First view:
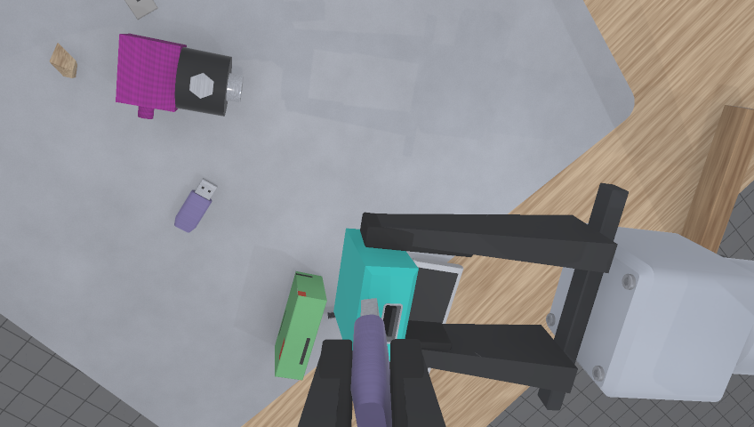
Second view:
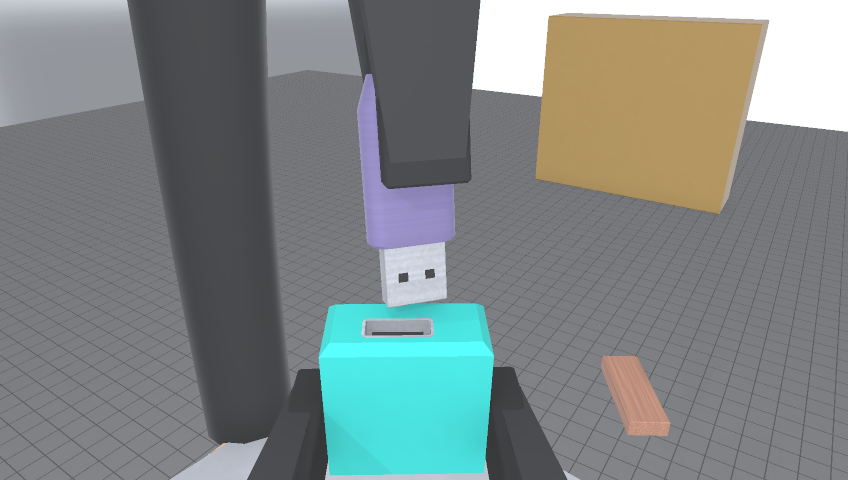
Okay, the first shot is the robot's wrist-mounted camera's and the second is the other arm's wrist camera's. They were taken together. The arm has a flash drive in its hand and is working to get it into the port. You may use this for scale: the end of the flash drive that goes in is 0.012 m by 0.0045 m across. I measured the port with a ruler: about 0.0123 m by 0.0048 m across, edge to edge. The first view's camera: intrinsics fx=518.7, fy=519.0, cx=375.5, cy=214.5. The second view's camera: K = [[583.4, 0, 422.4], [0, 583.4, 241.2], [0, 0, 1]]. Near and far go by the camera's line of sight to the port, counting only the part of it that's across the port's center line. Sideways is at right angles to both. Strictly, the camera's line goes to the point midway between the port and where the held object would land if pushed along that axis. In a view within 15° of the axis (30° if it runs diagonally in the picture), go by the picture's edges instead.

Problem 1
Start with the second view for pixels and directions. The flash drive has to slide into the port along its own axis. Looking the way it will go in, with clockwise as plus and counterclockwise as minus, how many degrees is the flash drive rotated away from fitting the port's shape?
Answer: -17°
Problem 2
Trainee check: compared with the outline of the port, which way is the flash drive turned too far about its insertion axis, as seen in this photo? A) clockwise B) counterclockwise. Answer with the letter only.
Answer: B
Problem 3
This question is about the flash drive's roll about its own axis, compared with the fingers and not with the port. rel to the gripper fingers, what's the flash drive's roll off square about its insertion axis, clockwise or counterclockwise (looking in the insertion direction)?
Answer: counterclockwise
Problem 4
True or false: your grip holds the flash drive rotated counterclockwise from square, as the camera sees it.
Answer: True
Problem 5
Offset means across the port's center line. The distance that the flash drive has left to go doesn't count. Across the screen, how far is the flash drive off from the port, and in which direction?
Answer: 3 mm to the right
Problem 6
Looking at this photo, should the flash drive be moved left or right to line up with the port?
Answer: It should be moved left.
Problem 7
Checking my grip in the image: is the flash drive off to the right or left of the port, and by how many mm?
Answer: Right, 3 mm
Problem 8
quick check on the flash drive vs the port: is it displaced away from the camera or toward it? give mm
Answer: away from the camera, 7 mm
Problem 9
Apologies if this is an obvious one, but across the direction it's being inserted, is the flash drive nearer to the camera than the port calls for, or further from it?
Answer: further
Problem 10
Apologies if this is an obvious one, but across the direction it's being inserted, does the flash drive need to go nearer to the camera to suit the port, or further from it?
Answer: nearer
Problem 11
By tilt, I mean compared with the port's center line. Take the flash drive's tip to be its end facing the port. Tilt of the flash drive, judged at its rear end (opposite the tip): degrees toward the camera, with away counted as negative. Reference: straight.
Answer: -13°
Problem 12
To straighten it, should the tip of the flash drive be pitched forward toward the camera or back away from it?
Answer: The tip should be pitched back away from the camera.
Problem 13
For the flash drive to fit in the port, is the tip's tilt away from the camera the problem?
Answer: No
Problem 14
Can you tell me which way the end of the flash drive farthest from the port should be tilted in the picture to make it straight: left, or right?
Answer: Right
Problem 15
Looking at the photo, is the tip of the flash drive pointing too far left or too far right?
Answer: It's pointing too far right.
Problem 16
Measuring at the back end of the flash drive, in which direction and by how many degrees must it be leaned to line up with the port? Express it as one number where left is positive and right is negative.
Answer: -3°
